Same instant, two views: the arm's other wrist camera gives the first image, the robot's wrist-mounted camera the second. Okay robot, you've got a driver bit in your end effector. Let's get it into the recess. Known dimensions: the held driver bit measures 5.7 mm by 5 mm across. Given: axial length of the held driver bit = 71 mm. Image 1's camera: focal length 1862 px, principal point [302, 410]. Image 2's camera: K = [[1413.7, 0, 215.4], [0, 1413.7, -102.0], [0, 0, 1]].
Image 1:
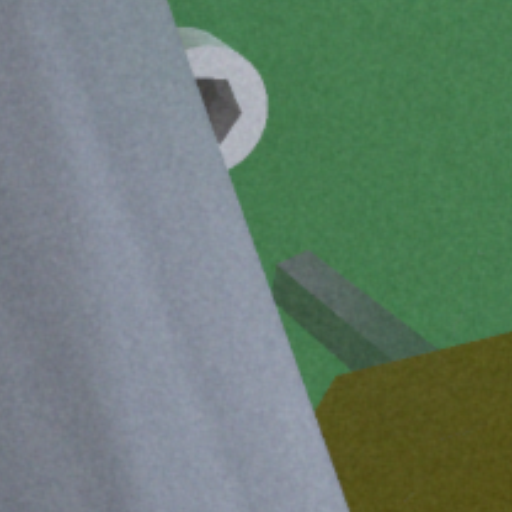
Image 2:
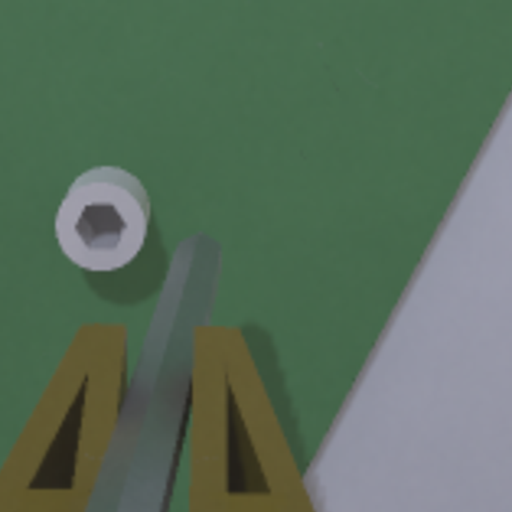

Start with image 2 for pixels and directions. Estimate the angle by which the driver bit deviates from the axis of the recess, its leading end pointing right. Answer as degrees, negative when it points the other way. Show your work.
Leading end at [200, 255]
50 mm back along its center line: [148, 440]
If it were straight, that would be at [177, 454]
The difference has a component of 31.8 px left
At about 12.96 px/mm, that's 31.8 / 12.96 = 2.5 mm
Its tail end leans asin(2.5 / 50) = 3° that way, so its leading end points right
Answer: 3
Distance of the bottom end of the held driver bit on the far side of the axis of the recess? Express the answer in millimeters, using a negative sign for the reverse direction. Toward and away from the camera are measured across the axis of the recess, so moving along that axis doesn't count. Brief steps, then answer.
Image 2: leading end at [200, 255], recess at [100, 226]
Image 1: leading end at [300, 283], recess at [205, 111]
Let g be the gap along the axis, d the offset away from image 2's camera, and s the offset to the right in image 2
s ≈ 12.1 mm
In image 2 it looks -0.8 mm out along the axis: 0.3 g + 0.95 d - 0.11 s = -0.8
In image 1 it looks 14.5 mm out along the axis: 0.36 g - 0.6 d + 0.71 s = 14.5
Solving: g = 11.4 mm, d = -3.0 mm
Answer: -3.0
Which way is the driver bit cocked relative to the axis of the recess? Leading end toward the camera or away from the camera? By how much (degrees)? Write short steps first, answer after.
If it were straight, the driver bit would be seen about 17° from end-on
It's seen about 17° from end-on
Its tail end leans 17 - 17 = 0°
Answer: 0 degrees
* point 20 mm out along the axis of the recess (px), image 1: [281, 176]
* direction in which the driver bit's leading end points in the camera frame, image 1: [-0.33, -0.33, 0.89]
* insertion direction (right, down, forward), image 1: [-0.33, -0.38, 0.87]
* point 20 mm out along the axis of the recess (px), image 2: [80, 280]
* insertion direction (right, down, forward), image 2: [0.02, -0.06, 1.00]
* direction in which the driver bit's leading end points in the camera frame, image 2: [0.07, -0.03, 1.00]
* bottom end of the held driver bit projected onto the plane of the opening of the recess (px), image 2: [203, 226]
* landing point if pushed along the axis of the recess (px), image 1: [257, 240]
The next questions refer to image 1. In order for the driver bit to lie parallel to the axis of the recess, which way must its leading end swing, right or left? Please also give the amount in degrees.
0 degrees
